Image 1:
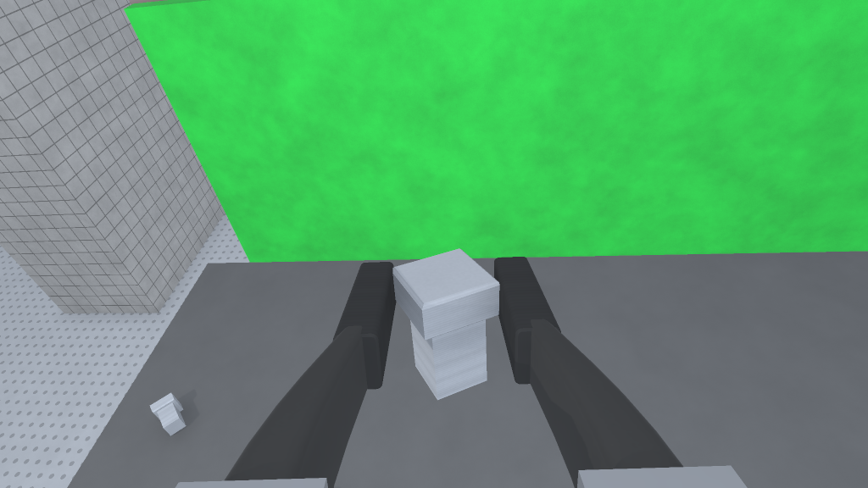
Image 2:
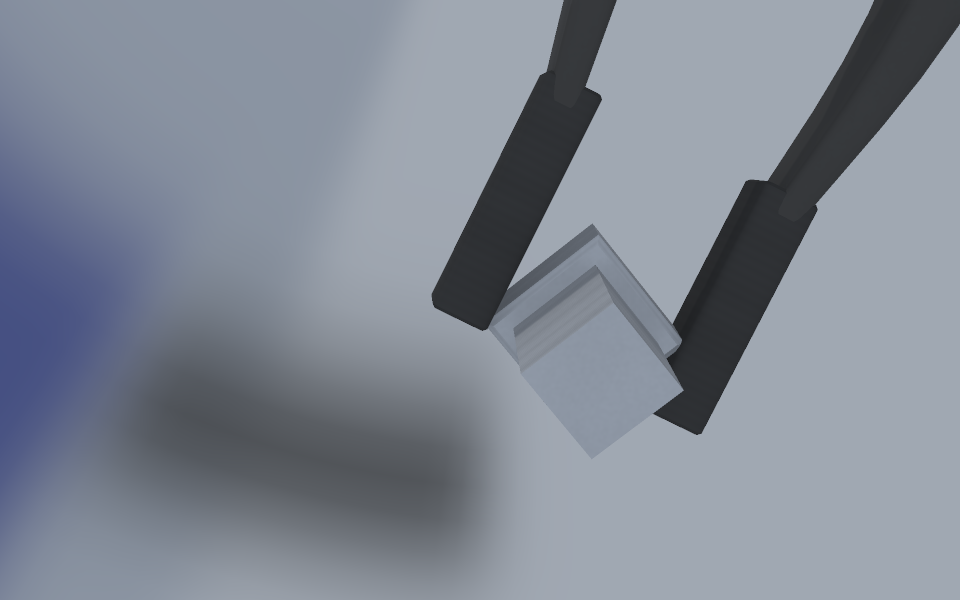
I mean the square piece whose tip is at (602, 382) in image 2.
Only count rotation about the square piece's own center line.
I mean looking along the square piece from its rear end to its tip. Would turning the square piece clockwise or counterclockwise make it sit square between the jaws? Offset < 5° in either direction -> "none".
clockwise

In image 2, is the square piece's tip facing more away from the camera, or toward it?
toward
